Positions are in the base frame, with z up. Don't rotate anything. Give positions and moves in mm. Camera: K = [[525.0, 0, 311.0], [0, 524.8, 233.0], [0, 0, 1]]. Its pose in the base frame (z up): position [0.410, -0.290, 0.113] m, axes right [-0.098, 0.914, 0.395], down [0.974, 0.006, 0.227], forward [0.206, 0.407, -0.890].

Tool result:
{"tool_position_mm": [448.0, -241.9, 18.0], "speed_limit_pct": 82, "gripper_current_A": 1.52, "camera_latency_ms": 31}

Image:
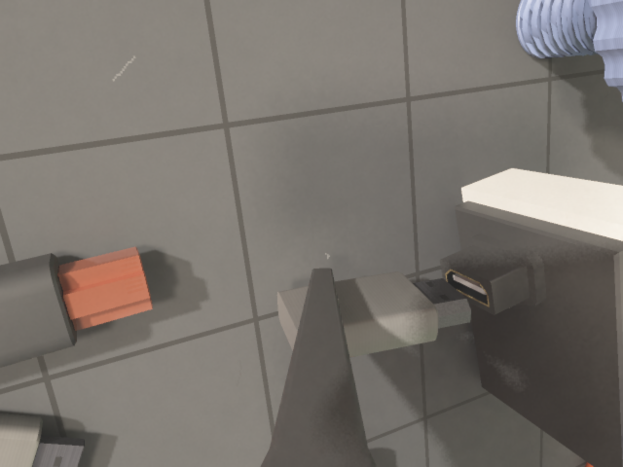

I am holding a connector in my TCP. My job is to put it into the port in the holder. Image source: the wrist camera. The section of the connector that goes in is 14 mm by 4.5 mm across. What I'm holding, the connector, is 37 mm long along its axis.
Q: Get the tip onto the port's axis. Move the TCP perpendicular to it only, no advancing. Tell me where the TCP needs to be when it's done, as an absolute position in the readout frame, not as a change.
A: [450.2, -241.1, 12.4]

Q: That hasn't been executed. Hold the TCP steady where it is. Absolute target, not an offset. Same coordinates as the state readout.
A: [448.0, -241.9, 18.0]

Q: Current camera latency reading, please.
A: 31 ms
